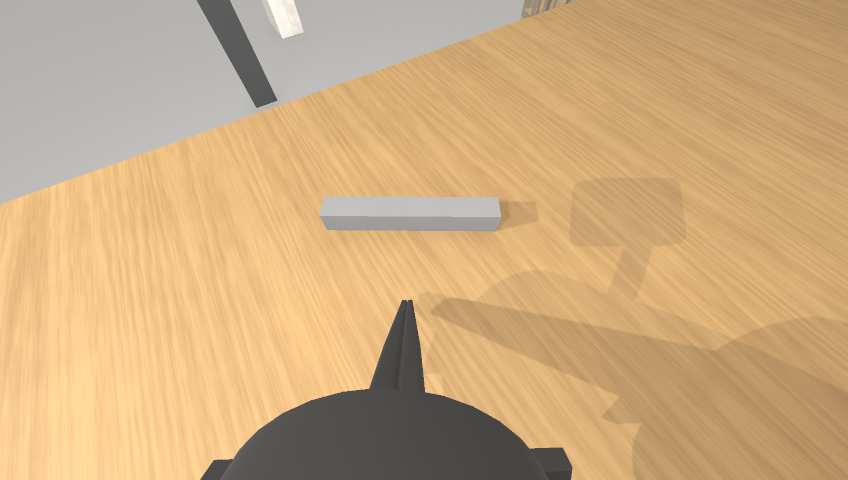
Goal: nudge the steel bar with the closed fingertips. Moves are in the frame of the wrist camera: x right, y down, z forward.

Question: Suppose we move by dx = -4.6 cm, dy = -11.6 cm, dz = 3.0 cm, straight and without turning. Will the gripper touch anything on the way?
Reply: No.

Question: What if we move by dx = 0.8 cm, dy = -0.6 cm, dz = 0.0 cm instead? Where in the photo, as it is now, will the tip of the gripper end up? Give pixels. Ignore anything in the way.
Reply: [420, 296]

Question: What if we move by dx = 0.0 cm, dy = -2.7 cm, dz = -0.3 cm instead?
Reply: [407, 261]
